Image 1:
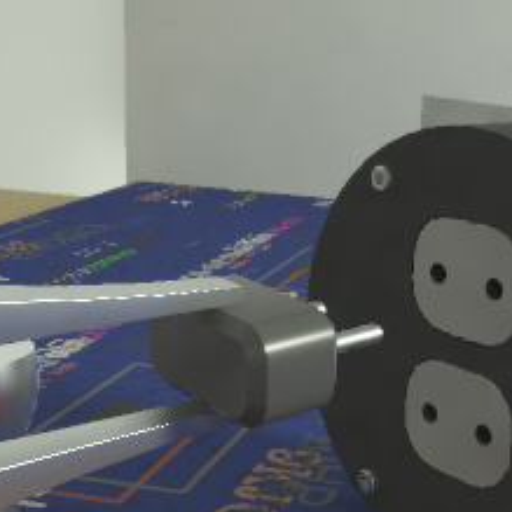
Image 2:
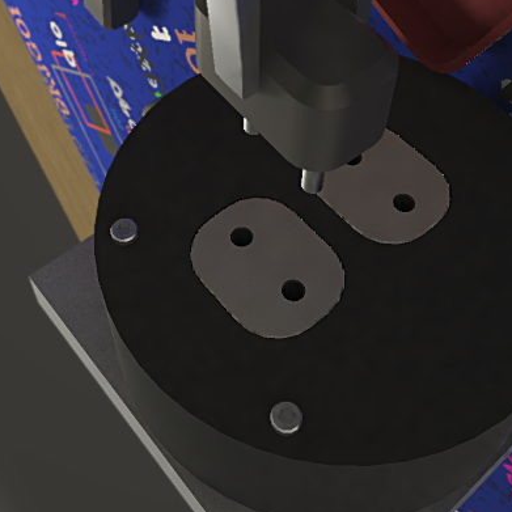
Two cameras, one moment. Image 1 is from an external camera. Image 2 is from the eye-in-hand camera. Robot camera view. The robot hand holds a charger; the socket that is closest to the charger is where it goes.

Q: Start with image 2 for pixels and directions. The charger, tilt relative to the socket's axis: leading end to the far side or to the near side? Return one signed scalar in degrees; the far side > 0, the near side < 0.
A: -1
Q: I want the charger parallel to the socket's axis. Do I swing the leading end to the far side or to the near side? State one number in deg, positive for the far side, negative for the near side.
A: 1
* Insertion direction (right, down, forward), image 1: [0.70, -0.14, 0.70]
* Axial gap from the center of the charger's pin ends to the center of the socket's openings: 39.3 mm
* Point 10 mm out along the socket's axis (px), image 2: [267, 241]
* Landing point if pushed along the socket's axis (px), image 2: [276, 252]
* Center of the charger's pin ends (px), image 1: [348, 321]
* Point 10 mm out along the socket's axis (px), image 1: [437, 286]
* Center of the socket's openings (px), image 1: [465, 281]
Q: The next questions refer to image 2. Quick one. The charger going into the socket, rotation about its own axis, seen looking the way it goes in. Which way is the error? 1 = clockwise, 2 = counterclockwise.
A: 1
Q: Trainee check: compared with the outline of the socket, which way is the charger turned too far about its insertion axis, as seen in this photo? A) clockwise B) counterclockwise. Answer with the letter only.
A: A
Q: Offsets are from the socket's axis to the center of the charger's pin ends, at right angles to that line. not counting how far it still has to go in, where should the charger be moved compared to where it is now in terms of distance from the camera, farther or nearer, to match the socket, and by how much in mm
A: nearer, 2.9 mm
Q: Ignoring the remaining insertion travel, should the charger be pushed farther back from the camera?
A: No.
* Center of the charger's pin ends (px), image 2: [282, 156]
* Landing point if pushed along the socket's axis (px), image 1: [466, 295]
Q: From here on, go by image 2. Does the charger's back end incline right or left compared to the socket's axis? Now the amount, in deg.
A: Right, 1 degree
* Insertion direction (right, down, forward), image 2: [0.00, 0.66, 0.75]
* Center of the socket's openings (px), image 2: [267, 263]
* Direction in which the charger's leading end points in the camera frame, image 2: [-0.02, 0.68, 0.74]
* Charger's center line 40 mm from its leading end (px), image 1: [197, 358]
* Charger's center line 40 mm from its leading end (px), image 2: [294, 17]
